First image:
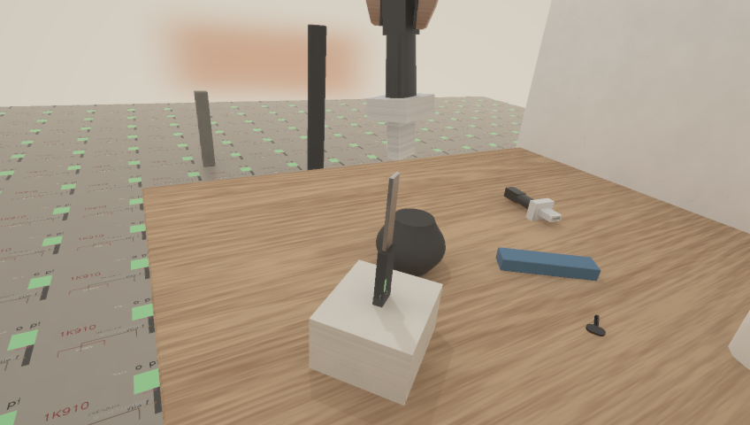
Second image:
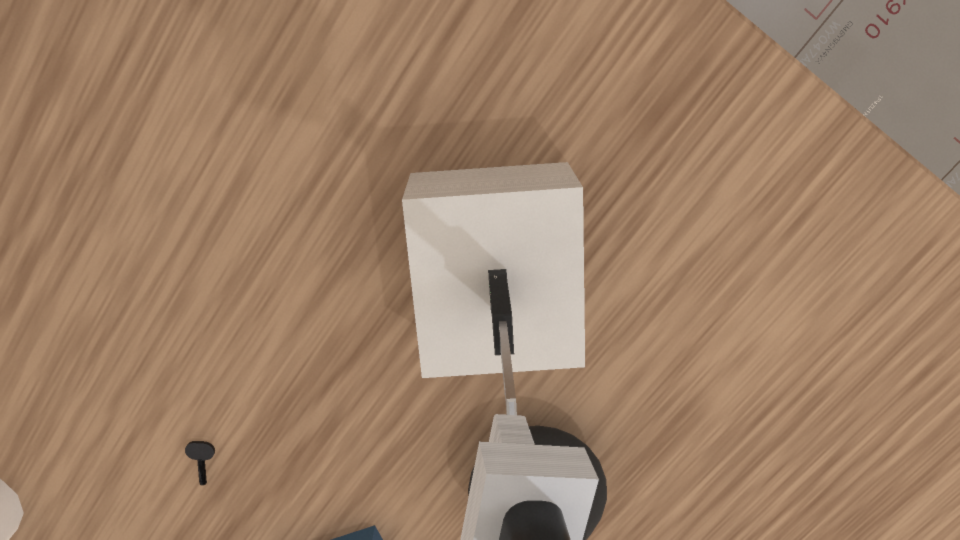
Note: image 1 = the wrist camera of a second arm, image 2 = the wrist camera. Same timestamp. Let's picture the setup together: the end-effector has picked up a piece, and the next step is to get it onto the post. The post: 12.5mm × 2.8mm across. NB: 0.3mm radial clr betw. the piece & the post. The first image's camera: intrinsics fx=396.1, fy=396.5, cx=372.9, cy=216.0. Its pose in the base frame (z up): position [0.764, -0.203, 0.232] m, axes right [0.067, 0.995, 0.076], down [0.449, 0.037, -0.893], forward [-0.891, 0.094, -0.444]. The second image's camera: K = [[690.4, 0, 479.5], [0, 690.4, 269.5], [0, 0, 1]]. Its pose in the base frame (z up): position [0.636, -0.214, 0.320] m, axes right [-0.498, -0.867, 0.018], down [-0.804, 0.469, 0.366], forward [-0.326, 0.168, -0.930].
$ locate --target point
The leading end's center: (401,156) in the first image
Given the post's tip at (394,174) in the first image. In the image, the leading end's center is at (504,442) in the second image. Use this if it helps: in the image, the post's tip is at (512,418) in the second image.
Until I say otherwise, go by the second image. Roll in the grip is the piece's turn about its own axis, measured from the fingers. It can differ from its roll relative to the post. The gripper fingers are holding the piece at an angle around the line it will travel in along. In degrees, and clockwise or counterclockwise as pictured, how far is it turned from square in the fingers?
13 degrees, clockwise
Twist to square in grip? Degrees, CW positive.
-13°
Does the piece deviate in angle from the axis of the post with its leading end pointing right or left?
Left
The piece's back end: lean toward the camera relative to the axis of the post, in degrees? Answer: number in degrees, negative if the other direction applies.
-1
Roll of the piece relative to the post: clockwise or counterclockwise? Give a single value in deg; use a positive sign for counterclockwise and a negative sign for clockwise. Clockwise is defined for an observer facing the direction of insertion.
-13
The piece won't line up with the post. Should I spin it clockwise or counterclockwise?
Spin it 13° counterclockwise.
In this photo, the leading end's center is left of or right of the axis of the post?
Left
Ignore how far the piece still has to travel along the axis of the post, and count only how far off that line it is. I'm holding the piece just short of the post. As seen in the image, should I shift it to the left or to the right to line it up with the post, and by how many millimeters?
To the right, 3.1 mm
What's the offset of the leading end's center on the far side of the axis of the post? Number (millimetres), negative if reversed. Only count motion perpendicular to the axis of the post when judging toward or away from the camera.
-0.6
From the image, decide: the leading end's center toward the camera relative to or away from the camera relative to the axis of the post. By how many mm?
Toward, 0.6 mm
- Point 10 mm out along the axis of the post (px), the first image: (396,159)
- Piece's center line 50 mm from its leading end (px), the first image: (401,69)
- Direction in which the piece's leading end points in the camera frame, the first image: [0.03, 0.92, 0.39]
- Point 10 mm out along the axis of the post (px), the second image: (514,438)
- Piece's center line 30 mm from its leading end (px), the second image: (525,517)
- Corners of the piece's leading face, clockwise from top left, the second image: (494,413), (525,415), (513,470), (483,469)
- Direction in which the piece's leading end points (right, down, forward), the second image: [-0.14, -0.37, 0.92]
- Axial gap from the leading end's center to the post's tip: 12.5 mm
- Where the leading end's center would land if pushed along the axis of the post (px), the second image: (501,417)
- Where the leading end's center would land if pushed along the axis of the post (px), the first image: (399,175)
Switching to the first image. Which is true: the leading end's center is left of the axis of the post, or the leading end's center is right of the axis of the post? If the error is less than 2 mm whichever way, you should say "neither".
Right
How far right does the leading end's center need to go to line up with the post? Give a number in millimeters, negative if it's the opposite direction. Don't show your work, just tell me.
-2.8
